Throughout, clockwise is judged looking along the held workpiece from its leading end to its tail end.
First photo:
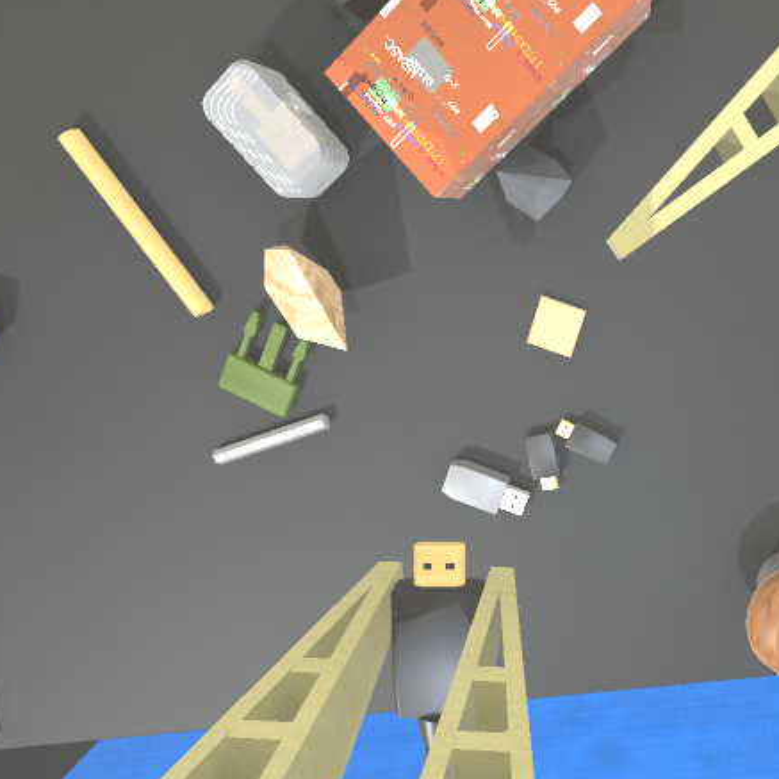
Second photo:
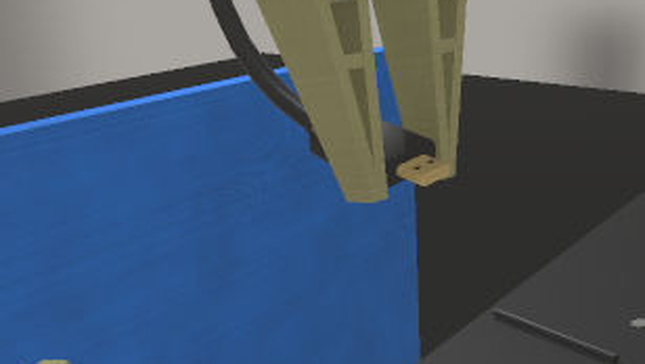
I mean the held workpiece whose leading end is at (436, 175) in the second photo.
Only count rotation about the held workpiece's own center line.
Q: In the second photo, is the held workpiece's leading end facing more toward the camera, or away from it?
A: Toward
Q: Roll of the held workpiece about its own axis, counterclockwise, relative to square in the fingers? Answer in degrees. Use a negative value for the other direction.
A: 7
